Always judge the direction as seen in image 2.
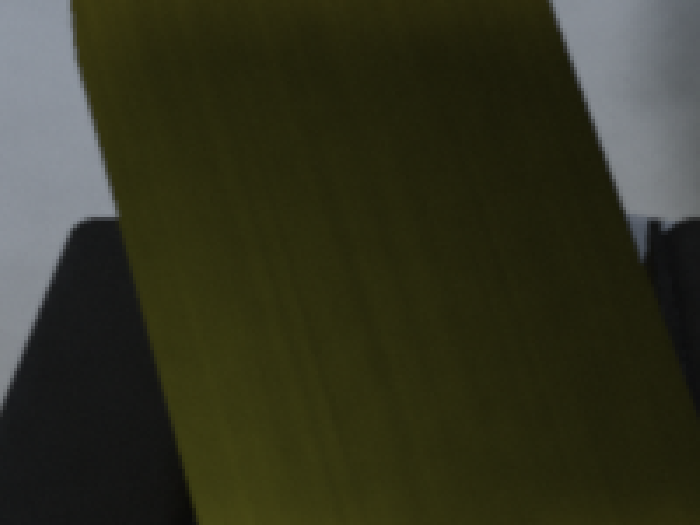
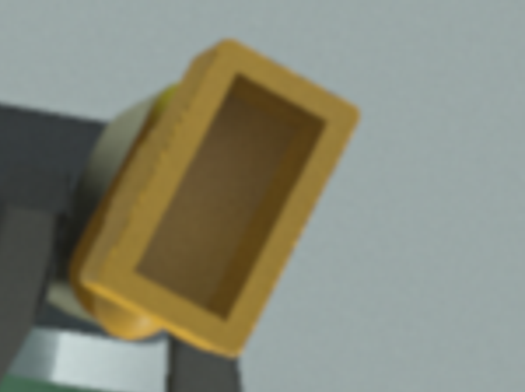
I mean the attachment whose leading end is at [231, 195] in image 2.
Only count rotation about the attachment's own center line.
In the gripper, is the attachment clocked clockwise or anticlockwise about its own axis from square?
Clockwise
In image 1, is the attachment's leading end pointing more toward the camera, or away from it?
Away
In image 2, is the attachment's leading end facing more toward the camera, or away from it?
Toward
